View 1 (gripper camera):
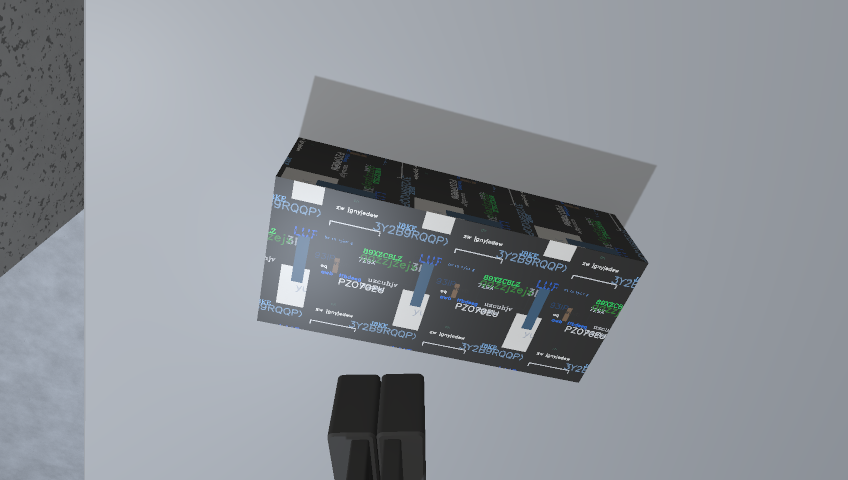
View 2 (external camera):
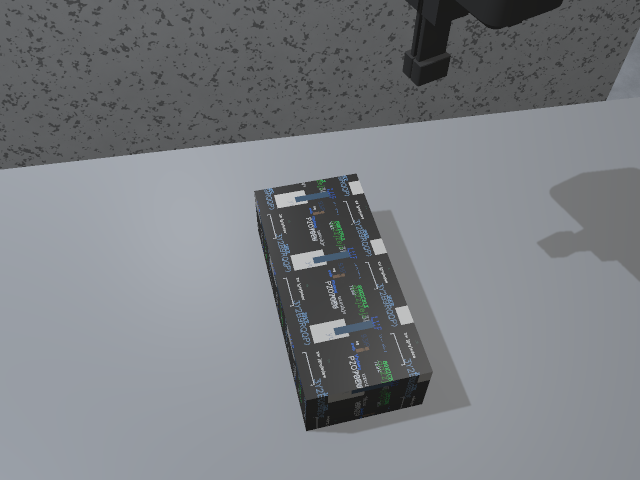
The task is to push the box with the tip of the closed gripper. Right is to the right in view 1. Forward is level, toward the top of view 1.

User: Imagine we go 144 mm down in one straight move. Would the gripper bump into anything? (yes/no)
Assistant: no
